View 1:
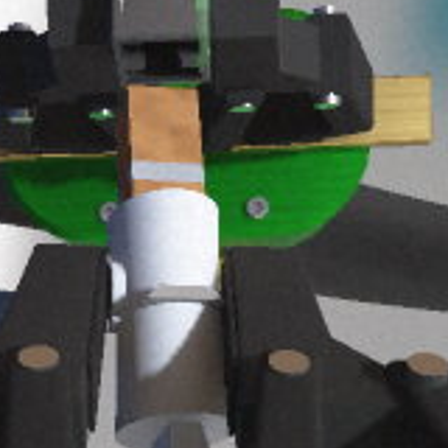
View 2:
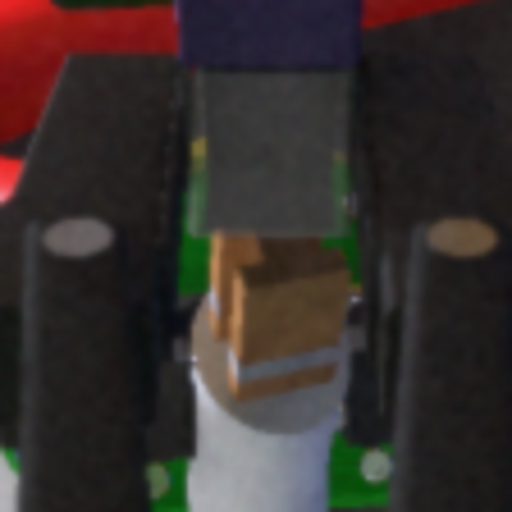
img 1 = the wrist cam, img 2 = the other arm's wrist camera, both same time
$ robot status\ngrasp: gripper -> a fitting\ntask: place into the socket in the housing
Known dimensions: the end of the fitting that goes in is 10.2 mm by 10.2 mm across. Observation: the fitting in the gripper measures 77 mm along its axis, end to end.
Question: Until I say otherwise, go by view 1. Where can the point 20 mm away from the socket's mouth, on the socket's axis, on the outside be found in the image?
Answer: [162, 186]
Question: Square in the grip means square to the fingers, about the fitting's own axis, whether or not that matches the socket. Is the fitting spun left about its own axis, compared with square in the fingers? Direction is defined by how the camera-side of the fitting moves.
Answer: no
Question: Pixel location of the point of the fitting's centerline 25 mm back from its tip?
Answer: [164, 259]
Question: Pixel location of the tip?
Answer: [154, 106]
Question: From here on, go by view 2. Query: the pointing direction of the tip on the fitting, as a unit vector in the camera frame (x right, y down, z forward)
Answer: [0.05, -0.63, -0.78]
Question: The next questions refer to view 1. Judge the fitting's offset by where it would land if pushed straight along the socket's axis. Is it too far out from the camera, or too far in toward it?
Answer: Too far out from the camera, 1 mm.
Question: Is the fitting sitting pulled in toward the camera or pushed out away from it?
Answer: Pushed out away from the camera, 1 mm.
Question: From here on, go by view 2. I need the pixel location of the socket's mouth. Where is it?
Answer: [269, 181]
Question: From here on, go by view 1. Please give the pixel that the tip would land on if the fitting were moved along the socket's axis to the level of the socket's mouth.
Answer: [154, 66]
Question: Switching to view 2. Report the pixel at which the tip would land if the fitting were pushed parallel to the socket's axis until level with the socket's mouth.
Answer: [282, 189]
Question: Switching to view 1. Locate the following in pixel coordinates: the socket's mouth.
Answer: [161, 62]
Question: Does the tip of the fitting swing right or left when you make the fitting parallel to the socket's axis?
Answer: right
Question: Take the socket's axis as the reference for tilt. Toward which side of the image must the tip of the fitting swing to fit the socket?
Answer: Right
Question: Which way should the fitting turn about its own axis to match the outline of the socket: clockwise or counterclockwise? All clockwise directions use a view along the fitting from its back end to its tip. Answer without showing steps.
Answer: counterclockwise
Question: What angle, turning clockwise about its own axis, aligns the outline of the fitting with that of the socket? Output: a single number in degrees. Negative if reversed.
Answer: -16
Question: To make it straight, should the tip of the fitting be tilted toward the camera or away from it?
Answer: The tip should be tilted 5° toward the camera.
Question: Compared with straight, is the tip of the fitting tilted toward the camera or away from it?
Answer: The tip is tilted 5° away from the camera.
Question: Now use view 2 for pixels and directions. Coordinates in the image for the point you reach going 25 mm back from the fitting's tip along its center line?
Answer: [267, 380]
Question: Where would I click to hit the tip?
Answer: [281, 237]
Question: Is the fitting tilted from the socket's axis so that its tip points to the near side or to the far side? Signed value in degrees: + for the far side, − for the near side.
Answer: -5
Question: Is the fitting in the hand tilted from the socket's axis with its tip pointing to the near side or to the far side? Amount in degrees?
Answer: 5° to the near side
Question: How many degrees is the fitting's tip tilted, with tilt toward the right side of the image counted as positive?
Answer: 3°
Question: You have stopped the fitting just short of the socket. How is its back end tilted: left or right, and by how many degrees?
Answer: Left, 3°
